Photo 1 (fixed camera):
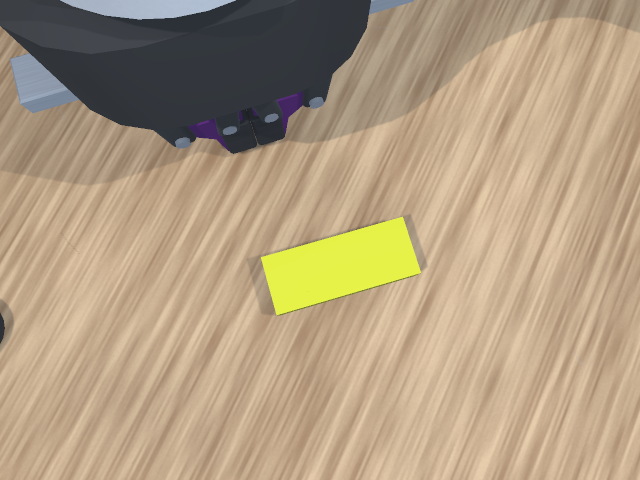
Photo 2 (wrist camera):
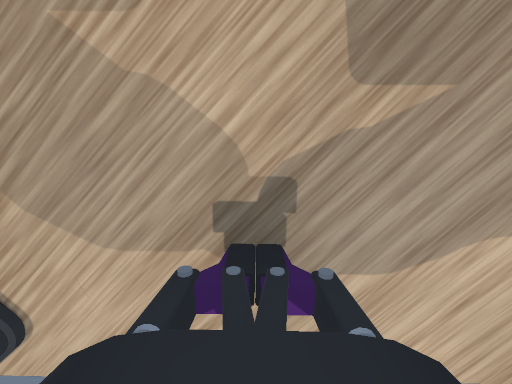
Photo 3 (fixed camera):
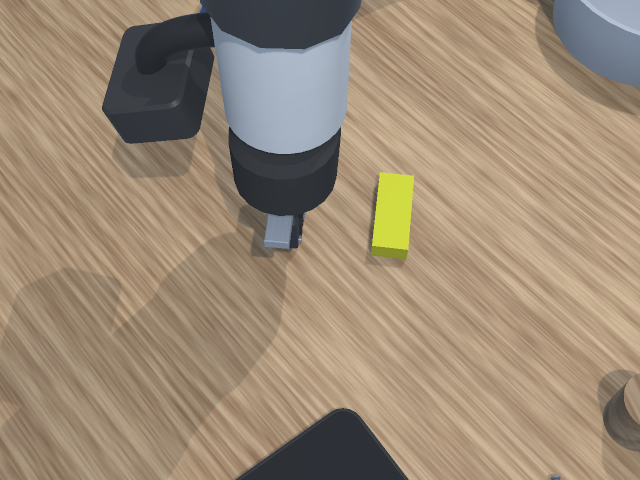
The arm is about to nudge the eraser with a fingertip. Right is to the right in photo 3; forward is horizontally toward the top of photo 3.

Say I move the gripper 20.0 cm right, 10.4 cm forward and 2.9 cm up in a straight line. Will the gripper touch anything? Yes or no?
Yes
